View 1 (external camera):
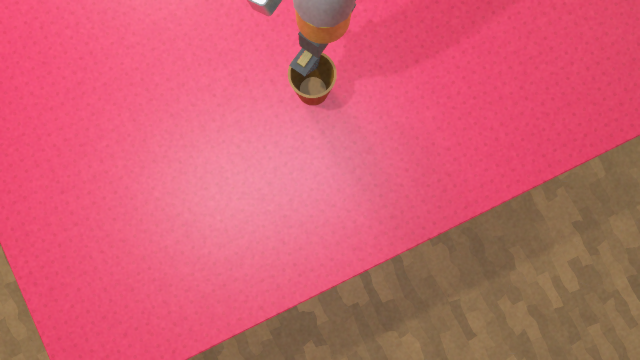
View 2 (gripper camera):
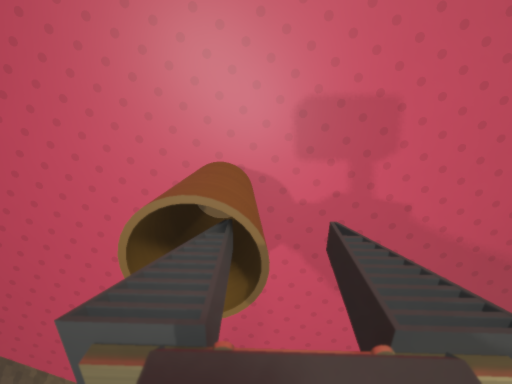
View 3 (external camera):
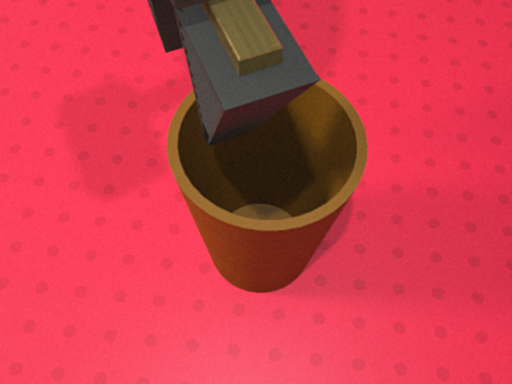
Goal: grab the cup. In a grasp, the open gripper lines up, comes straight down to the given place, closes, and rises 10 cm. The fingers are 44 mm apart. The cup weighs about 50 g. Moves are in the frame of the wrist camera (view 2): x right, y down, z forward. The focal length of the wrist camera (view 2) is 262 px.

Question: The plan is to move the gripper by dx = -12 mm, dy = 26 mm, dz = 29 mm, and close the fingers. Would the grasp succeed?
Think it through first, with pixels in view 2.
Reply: Open fingertips: (216, 270) and (292, 272)
Their height above the table: 56 mm
Way in: a finger hits the cup at (200, 320).
Answer: No
